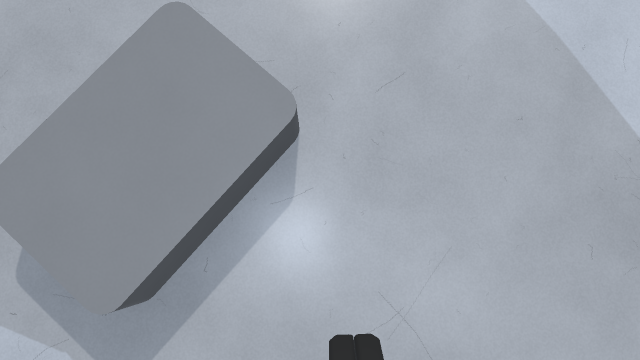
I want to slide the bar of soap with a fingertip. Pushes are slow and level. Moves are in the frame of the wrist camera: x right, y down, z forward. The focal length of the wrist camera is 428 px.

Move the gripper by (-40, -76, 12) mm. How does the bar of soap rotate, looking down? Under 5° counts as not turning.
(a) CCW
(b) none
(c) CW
a
